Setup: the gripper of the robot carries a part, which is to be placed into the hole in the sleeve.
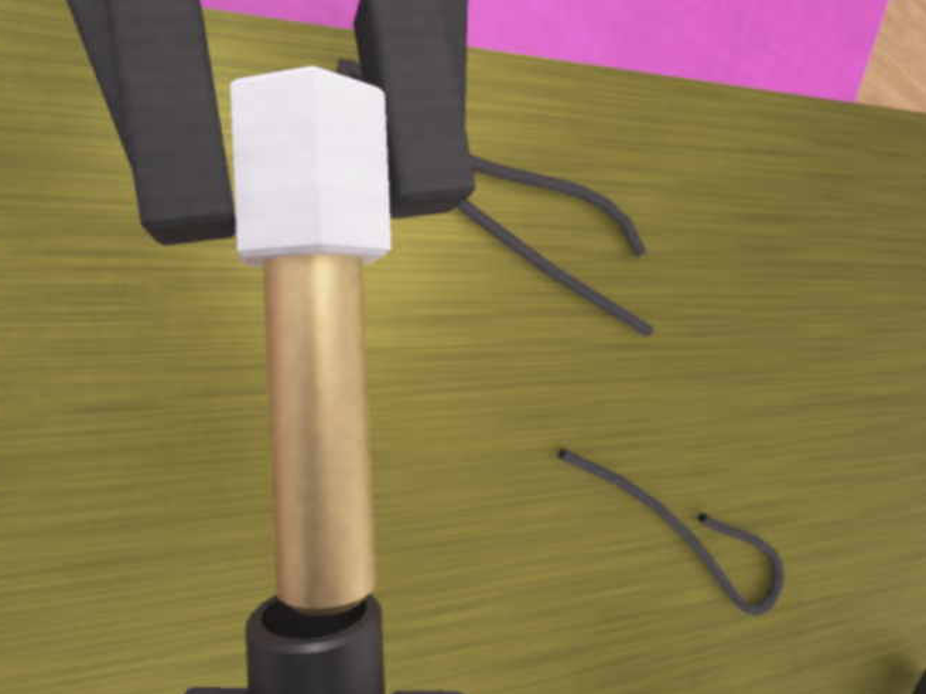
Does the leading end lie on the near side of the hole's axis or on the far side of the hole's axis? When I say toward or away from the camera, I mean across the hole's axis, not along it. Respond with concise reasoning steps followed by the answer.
Leading end at (327, 597), hole at (314, 610)
Gap along the axis ≈ 0.7 mm
Pushed straight in, it lands at (327, 605)
Its miss has a component of 3.9 px to the far side
Scale that way ≈ 5.51 px/mm
Offset = 3.9 / 5.51 = 0.7 mm
Final answer: Far side
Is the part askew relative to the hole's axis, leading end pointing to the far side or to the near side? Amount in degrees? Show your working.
If it were straight, the part would be seen about 66° from end-on
It's seen about 66° from end-on
Its back end leans 66 - 66 = 0°
Final answer: 0°
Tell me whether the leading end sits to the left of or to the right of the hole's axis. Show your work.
Leading end at (327, 597), hole at (314, 610)
Gap along the axis ≈ 0.7 mm
Pushed straight in, it lands at (327, 605)
Its miss has a component of 13.3 px right
Scale that way ≈ 11.96 px/mm
Offset = 13.3 / 11.96 = 1.1 mm
Final answer: Right
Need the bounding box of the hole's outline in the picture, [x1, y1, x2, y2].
[261, 587, 366, 638]
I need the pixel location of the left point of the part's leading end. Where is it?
(290, 602)
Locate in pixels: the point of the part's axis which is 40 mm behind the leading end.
(307, 133)
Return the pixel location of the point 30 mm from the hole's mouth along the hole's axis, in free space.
(299, 256)
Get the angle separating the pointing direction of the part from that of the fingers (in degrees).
7°
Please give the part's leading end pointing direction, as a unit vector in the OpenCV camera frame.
[0.04, 1.00, 0.00]
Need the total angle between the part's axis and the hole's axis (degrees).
0°
